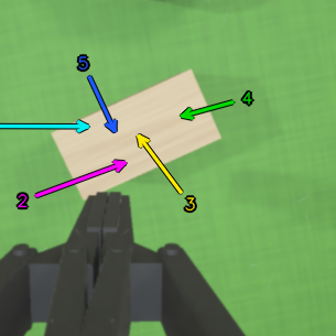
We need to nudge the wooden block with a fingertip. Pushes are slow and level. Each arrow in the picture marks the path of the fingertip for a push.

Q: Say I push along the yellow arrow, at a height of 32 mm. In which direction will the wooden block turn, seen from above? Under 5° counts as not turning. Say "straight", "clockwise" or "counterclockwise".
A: straight
